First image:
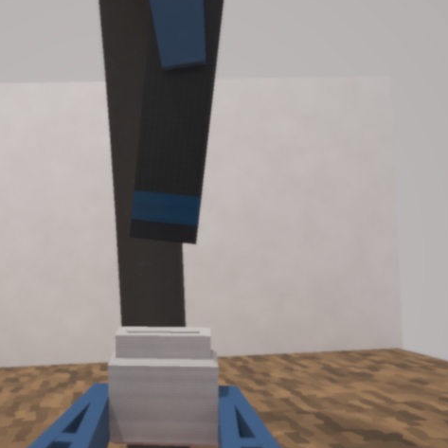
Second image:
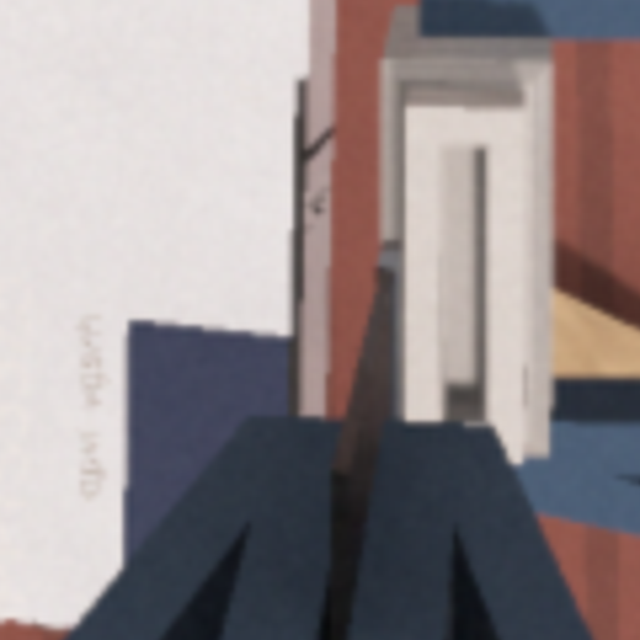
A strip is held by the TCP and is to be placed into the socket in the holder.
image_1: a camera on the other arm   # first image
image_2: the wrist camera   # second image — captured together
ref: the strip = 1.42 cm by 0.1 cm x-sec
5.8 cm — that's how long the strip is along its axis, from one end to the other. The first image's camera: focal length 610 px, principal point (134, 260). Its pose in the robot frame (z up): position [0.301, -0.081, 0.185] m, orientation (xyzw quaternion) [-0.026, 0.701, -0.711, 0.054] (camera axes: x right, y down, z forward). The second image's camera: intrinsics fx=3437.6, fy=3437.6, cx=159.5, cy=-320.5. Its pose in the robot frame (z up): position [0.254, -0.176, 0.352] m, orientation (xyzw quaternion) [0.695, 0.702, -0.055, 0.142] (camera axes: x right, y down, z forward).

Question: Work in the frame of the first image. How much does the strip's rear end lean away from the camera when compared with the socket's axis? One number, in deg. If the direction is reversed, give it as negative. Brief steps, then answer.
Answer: If it were straight, the strip would be seen about 83° from end-on
It's seen about 82° from end-on
Its rear end leans 83 - 82 = 1° towards the camera, so its tip points away from the camera
=> -1
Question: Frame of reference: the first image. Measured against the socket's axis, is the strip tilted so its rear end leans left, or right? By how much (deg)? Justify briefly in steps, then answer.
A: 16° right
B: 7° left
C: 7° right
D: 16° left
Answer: Tip at (162, 240)
30 mm back along its center line: (177, 95)
If it were straight, that would be at (161, 95)
The difference has a component of 16.8 px right
At about 4.91 px/mm, that's 16.8 / 4.91 = 3.4 mm
Its rear end leans asin(3.4 / 30) = 7° that way, so its tip points left
=> C
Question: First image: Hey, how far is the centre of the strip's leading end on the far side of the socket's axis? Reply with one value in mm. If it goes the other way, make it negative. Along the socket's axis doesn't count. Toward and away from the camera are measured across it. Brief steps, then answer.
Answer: The first image: tip at (162, 240), socket at (163, 331)
The second image: tip at (392, 384), socket at (464, 285)
Let g be the gap along the axis, d the offset away from the first image's camera, and s the offset to the right in the first image
s ≈ 0.1 mm
In the first image it looks 19.1 mm out along the axis: 0.96 g + 0.27 d = 19.1
In the second image it looks -3.1 mm across the axis (right is positive): -0.99 d - 0.14 s = -3.1
Solving: g = 19.0 mm, d = 3.1 mm
=> 3.1
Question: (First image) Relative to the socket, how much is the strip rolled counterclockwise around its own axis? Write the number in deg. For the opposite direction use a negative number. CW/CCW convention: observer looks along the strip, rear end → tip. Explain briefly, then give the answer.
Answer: Across its tip, its midline runs from (129, 237) to (196, 244)
Matched to the socket, that would run from (129, 237) to (196, 244)
So it's rolled about 0°
=> 0
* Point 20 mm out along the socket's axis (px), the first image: (162, 237)
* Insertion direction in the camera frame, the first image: [0.02, 0.99, 0.16]
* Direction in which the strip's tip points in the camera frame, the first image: [-0.09, 0.98, 0.18]
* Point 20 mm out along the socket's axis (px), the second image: (455, 390)
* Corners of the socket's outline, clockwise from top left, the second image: (444, 146), (485, 147), (484, 423), (443, 422)
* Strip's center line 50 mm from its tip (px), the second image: (349, 630)
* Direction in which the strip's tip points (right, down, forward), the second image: [0.10, 0.03, 0.99]
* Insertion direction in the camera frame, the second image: [0.11, -0.08, 0.99]
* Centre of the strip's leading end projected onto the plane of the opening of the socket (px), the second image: (407, 285)
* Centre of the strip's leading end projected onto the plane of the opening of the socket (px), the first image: (164, 327)
